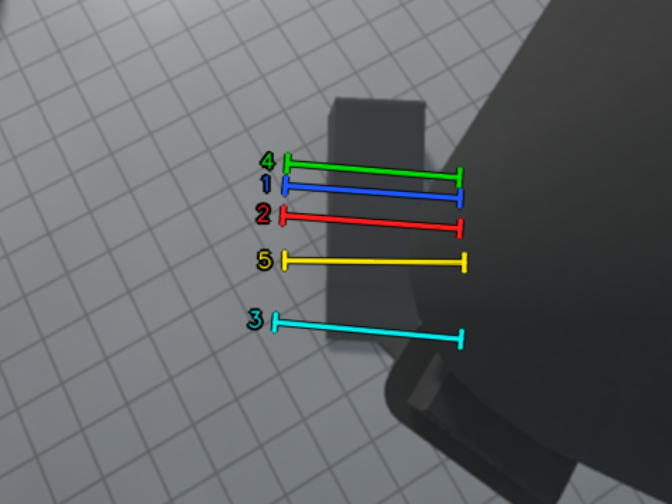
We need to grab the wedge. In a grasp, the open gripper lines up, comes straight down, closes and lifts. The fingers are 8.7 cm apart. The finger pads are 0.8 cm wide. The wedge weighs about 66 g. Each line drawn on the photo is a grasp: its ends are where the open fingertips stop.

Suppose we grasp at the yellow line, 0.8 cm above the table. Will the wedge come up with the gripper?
Yes.
